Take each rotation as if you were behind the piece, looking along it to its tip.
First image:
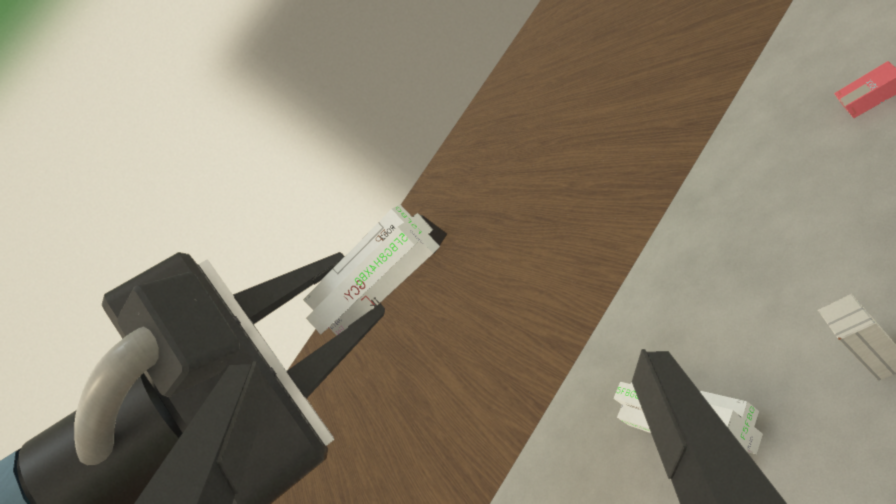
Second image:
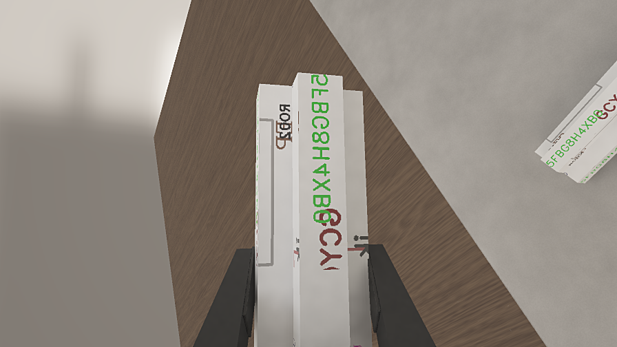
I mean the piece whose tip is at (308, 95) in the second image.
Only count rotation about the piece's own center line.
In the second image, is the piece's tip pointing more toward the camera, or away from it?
away

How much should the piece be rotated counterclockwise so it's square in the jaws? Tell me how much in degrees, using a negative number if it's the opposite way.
12

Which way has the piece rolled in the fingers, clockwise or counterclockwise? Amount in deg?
12° clockwise

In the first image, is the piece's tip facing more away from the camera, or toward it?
toward
